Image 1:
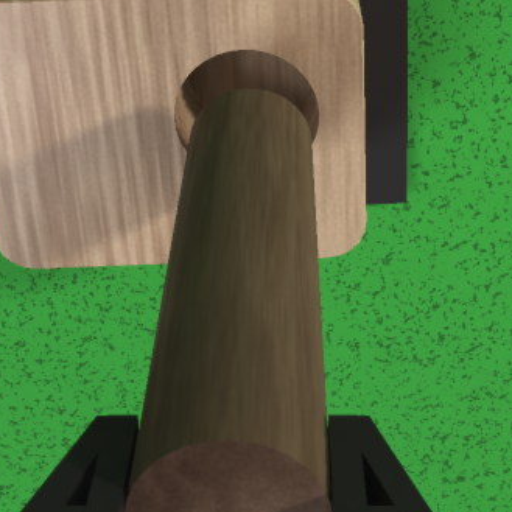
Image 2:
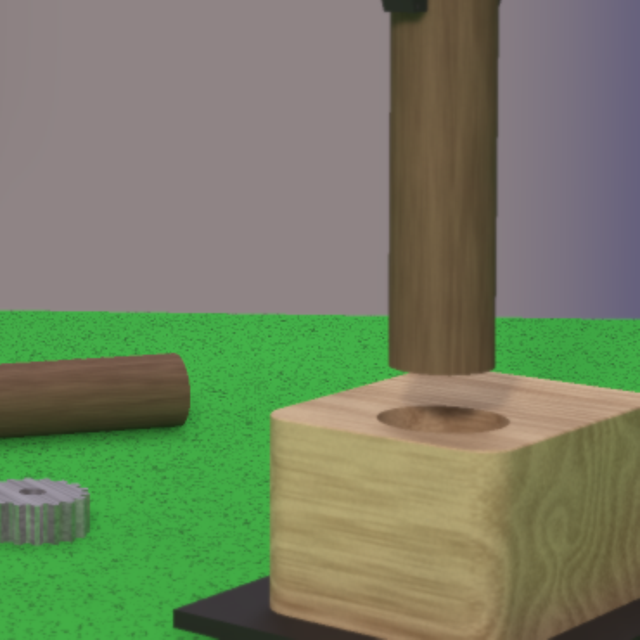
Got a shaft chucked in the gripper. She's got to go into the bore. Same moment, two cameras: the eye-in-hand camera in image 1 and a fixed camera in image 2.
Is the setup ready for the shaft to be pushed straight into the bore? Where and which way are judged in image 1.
Yes. It's lined up and straight, so slide it straight in.
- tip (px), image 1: (250, 144)
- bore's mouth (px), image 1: (246, 117)
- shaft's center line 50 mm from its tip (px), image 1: (241, 307)
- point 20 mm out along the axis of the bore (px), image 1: (243, 166)
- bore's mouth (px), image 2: (442, 419)
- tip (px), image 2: (441, 365)
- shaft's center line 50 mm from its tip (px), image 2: (443, 131)
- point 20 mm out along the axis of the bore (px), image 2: (443, 326)
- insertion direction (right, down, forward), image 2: [0.02, 0.99, 0.11]
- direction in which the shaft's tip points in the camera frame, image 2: [0.02, 0.99, 0.11]
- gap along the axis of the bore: 11.8 mm
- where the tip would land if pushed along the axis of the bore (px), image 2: (440, 420)
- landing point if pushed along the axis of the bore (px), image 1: (252, 116)
